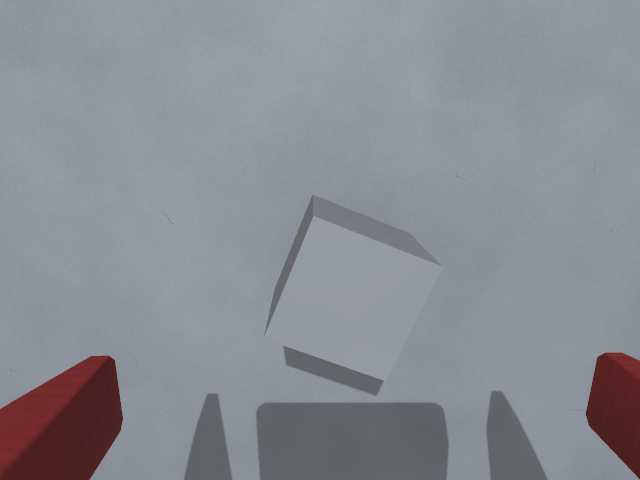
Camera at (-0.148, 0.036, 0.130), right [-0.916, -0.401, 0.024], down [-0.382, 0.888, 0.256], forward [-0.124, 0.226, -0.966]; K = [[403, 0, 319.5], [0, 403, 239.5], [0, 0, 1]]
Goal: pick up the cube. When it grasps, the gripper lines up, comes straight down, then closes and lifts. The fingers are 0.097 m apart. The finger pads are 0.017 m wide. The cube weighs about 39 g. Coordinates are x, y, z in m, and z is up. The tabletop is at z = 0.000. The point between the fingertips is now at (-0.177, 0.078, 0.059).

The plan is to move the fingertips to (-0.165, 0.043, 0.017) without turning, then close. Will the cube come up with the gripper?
No.

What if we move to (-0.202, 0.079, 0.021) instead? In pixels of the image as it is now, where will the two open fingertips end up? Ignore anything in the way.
(256, 343) and (574, 341)

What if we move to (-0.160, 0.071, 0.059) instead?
(45, 329) and (542, 326)
